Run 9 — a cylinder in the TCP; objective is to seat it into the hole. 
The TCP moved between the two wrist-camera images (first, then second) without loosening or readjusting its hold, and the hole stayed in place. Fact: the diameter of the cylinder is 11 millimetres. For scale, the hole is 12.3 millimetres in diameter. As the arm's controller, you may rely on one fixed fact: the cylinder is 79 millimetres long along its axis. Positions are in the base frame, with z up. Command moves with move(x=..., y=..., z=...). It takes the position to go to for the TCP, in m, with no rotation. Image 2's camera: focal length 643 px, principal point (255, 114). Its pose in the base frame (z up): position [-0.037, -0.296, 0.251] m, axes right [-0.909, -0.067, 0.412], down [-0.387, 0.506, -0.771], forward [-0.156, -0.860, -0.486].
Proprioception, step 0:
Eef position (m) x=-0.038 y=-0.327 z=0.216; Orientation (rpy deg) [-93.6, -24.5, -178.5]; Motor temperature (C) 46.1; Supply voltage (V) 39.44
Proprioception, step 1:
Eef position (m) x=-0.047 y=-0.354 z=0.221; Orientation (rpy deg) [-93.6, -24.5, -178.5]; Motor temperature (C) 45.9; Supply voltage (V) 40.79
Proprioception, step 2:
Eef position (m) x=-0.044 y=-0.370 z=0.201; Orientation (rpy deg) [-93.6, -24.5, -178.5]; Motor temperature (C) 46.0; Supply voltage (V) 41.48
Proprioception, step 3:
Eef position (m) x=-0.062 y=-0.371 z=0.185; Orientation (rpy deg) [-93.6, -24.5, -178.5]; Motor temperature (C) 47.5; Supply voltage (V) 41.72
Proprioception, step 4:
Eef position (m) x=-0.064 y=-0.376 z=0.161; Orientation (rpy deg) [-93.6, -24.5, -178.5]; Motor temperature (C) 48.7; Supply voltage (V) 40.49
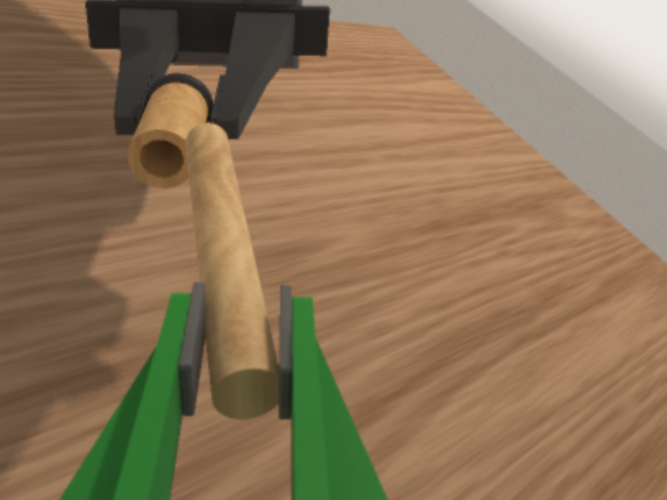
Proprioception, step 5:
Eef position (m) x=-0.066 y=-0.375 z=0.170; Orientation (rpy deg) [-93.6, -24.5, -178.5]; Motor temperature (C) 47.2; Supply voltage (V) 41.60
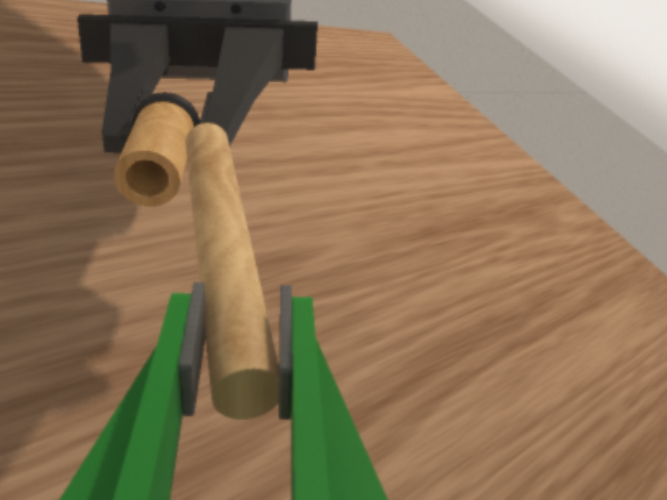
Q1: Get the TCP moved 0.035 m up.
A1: move(x=-0.066, y=-0.375, z=0.205)

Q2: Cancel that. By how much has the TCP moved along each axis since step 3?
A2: x=-0.004 y=-0.004 z=-0.015
